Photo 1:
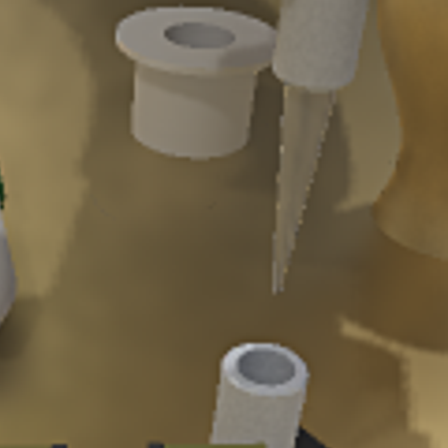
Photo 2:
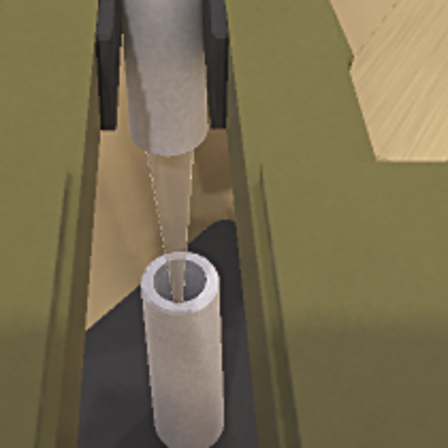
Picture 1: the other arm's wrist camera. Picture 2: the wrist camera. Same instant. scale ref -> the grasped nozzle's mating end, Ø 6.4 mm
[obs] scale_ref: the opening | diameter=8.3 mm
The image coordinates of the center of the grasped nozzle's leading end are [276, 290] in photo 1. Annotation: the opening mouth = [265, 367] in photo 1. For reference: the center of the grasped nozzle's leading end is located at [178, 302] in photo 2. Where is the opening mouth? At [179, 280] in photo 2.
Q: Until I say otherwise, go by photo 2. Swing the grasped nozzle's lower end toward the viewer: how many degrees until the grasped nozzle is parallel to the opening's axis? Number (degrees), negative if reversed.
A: -1

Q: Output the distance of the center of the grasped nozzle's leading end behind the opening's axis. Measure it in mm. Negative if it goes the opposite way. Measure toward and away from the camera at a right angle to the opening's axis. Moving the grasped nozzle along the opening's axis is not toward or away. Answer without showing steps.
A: -9.4

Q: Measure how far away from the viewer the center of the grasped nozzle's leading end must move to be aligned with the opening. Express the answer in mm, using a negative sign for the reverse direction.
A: 9.4

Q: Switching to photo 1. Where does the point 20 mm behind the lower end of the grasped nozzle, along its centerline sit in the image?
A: [298, 159]

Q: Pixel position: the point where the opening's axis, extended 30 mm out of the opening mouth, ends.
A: [302, 166]

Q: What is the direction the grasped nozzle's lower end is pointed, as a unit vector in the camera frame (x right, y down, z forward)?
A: [-0.04, 0.74, 0.67]

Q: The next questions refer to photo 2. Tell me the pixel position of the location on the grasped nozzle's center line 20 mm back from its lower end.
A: [172, 197]

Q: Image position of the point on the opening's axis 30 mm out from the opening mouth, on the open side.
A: [169, 130]

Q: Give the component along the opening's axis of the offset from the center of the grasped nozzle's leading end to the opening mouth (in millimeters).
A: 6.5 mm

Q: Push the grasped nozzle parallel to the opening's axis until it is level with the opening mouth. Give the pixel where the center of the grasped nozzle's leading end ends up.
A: [180, 332]

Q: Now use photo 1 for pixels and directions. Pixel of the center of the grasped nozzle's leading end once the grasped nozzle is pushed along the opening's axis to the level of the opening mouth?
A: [269, 328]

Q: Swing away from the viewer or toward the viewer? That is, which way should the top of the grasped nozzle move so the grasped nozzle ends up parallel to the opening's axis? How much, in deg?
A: Away, 1 deg
